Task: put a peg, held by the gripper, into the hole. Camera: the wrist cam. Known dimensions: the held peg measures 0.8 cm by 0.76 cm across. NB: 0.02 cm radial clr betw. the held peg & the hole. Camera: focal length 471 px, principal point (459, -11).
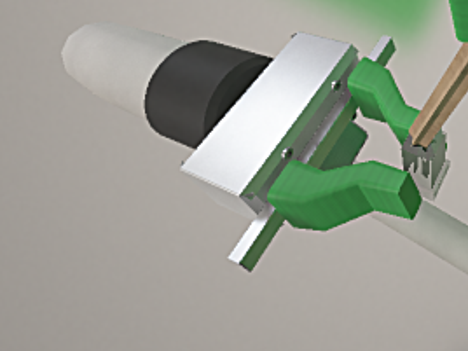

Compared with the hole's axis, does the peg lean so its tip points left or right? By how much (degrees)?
17 deg left

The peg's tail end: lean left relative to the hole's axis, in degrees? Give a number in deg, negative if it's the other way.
-17

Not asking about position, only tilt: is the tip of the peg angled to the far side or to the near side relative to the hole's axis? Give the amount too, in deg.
3 deg to the far side

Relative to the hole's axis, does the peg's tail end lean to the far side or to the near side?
near side

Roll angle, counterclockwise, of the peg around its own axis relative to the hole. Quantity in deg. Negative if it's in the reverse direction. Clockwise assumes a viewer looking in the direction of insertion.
23

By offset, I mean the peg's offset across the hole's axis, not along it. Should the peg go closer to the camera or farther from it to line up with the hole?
Farther

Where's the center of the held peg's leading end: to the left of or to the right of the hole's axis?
left
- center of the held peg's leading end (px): (419, 136)
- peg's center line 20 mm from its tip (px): (438, 109)
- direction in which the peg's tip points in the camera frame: [-0.34, 0.63, 0.70]
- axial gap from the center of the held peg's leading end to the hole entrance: 12.2 mm
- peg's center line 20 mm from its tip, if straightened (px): (418, 105)
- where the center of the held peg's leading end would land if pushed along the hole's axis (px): (420, 153)
